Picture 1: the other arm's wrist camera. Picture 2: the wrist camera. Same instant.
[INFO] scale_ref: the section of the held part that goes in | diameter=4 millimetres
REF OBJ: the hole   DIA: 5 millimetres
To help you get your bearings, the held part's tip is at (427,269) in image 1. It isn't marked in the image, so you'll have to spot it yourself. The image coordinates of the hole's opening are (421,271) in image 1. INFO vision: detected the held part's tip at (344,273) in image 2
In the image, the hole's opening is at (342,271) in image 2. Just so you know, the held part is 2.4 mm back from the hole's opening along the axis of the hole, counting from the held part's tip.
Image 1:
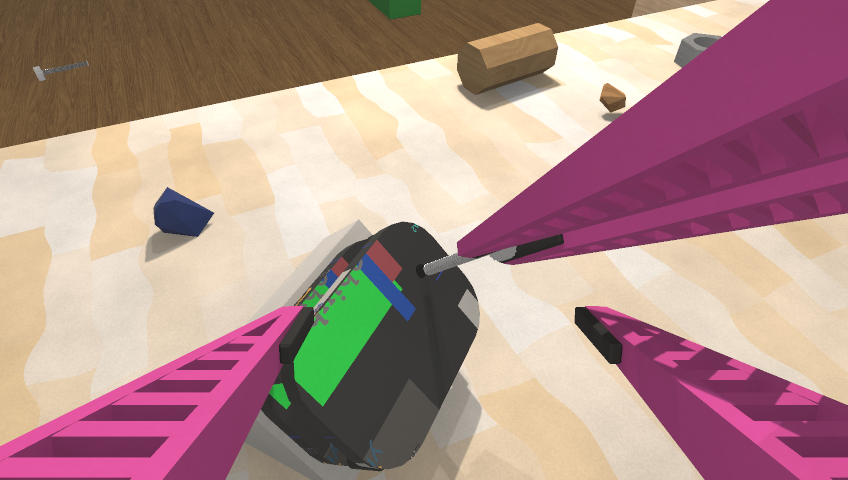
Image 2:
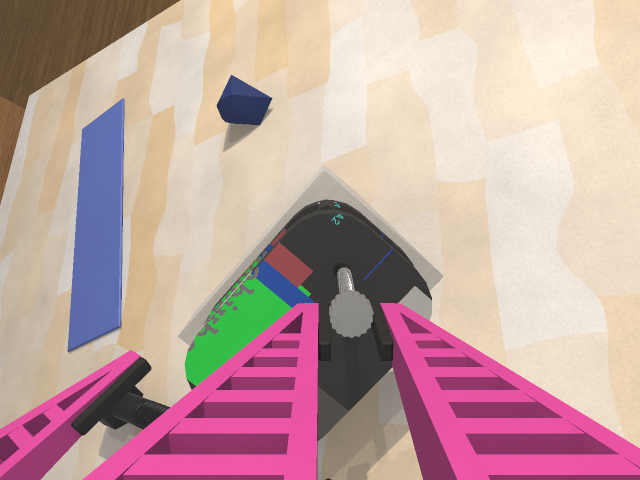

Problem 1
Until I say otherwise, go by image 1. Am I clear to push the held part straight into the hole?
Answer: Yes. It's lined up and straight, so guide it straight in.
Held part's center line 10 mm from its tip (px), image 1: (448,262)
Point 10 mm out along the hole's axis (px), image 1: (442,263)
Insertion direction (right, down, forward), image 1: [-0.64, 0.28, 0.72]
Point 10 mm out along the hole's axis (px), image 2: (343,281)
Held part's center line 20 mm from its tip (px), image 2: (348,296)
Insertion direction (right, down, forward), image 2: [0.00, -0.21, 0.98]
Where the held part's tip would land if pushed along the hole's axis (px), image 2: (343,271)
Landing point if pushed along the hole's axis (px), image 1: (422,271)
